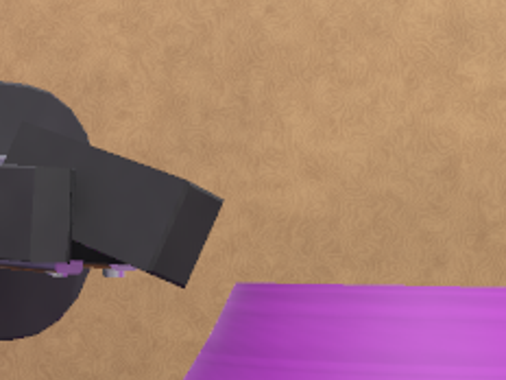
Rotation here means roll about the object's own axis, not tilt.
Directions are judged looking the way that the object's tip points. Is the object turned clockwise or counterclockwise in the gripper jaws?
Counterclockwise
